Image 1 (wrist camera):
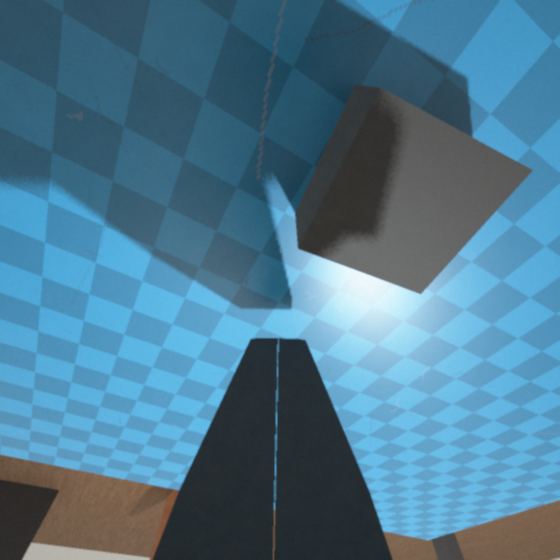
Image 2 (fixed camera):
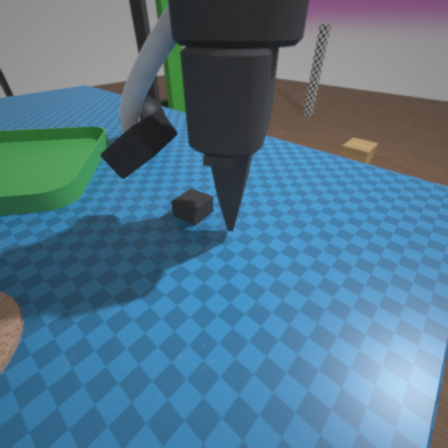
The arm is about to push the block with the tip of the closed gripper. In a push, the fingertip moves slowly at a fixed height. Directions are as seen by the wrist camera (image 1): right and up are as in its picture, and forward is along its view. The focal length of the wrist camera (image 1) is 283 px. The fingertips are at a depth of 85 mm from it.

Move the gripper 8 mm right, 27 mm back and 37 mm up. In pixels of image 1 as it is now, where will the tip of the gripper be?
(317, 188)

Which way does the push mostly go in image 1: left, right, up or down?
up

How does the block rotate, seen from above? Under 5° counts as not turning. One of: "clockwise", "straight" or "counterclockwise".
clockwise
